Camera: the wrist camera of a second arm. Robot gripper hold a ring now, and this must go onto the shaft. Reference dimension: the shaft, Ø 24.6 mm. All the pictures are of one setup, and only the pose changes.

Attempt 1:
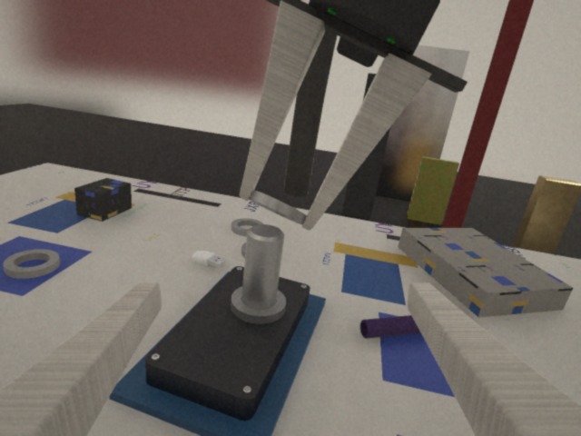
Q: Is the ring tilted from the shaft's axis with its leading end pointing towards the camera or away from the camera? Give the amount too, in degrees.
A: Towards, 23°
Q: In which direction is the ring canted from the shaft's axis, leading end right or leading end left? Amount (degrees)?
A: Left, 19°
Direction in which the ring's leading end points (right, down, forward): [-0.43, 0.90, -0.05]

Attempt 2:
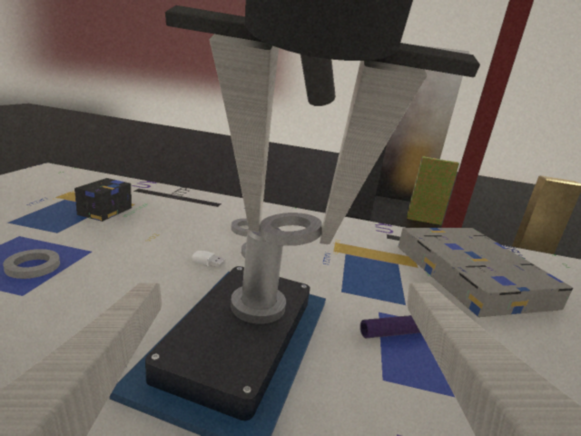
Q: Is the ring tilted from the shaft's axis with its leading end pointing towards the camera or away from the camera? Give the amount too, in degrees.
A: Towards, 1°
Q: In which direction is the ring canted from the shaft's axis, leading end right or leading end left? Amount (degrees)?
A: Right, 9°
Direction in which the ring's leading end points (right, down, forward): [0.03, 0.93, 0.36]

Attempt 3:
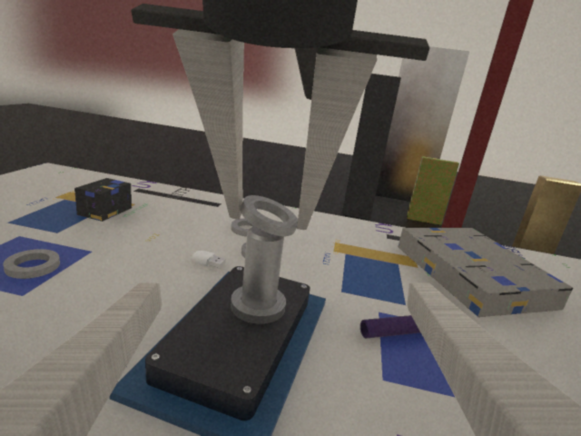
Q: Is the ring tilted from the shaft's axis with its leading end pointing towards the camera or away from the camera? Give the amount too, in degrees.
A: Away, 2°
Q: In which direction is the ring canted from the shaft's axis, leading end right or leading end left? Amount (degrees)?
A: Left, 17°
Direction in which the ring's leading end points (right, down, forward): [-0.42, 0.83, 0.37]
